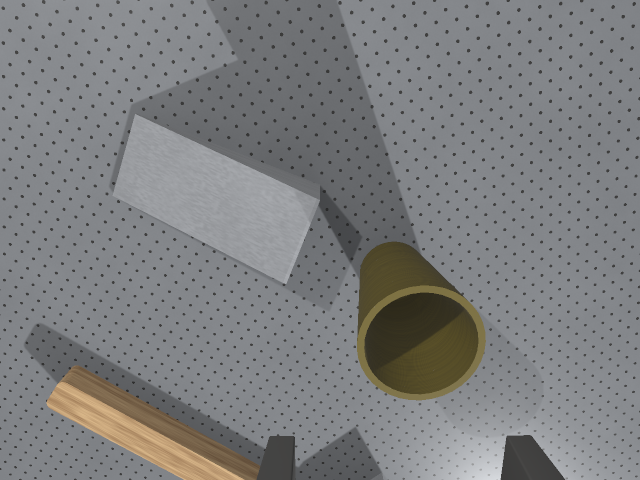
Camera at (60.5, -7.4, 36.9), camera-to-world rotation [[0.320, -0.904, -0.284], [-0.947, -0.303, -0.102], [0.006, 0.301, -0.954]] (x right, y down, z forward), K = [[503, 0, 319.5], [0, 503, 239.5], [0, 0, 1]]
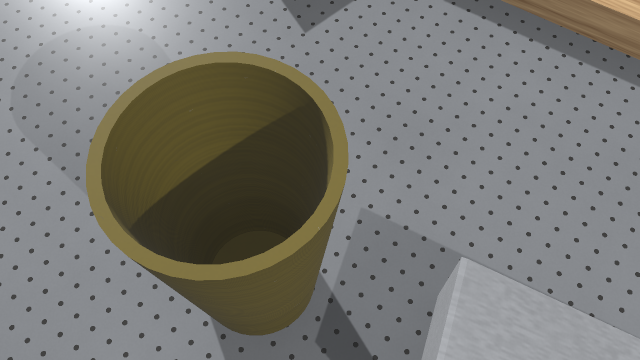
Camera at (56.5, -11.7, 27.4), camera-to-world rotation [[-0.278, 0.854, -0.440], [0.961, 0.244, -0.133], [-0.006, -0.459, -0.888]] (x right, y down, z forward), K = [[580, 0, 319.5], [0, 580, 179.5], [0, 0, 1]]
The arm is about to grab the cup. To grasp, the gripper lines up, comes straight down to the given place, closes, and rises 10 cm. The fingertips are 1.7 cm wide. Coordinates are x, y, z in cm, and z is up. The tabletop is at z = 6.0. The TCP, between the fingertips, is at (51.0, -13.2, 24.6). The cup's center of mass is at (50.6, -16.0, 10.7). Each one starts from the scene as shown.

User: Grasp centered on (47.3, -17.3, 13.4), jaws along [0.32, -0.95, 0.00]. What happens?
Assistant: A finger catches its edge, and pushes it aside.

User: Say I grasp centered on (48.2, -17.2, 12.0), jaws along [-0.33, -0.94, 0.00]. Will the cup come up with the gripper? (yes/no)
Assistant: no

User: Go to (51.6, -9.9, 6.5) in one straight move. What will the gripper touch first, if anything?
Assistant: The cup

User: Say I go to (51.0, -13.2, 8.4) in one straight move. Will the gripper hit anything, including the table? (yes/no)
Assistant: yes

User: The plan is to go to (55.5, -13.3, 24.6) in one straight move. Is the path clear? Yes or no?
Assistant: Yes

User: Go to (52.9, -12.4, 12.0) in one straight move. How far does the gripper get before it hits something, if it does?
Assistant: About 9.3 cm
